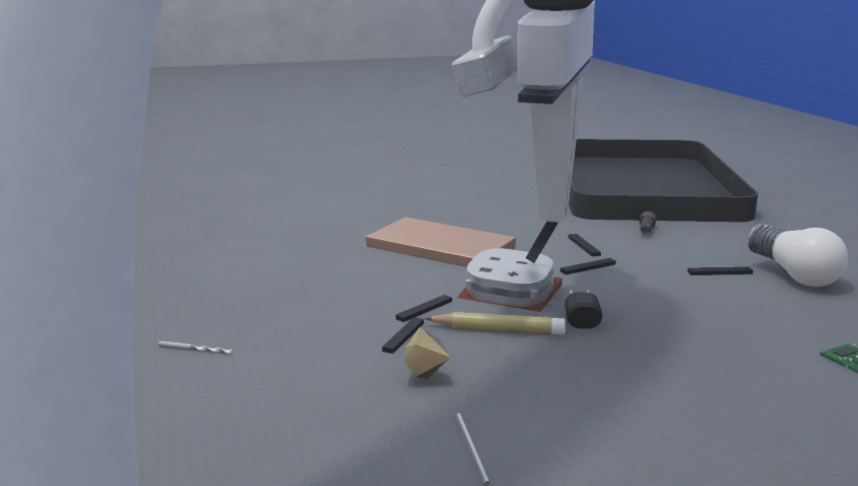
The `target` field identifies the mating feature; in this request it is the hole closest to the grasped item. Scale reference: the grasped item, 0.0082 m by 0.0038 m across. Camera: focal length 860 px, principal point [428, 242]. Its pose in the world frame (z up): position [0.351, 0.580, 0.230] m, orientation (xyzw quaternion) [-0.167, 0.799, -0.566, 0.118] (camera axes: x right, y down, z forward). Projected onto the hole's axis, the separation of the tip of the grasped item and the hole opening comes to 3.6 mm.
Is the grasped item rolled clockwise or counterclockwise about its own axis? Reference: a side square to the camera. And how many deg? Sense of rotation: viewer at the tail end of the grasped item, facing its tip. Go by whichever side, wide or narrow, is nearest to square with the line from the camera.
Hard to tell from this view: somewhere between 39° clockwise and 5° counterclockwise. A closer look or another angle would help.

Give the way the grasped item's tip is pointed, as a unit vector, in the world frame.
[0.45, -0.06, -0.89]

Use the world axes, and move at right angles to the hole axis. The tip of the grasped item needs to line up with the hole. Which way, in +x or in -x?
+x

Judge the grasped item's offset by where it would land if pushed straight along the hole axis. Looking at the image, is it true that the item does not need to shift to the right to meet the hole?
Yes

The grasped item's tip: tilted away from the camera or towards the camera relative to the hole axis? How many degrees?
away, 7°

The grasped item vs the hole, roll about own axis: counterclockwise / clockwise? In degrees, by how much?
Unclear from this view: probably between 12° clockwise and 32° counterclockwise. A closer look or another angle would help.

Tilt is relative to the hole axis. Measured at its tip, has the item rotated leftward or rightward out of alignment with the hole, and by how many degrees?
Leftward, 26°

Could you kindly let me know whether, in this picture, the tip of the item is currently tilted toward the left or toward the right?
The tip is tilted toward the left.

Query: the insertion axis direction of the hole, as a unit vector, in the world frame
[0.00, -0.09, -1.00]

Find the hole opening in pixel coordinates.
[521, 262]

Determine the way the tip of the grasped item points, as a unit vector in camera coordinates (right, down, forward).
[-0.38, 0.77, 0.52]

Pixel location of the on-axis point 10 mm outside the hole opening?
[521, 250]

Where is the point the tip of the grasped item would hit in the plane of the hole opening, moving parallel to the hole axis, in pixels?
[530, 264]

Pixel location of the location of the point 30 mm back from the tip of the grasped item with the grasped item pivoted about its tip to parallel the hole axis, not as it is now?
[530, 223]
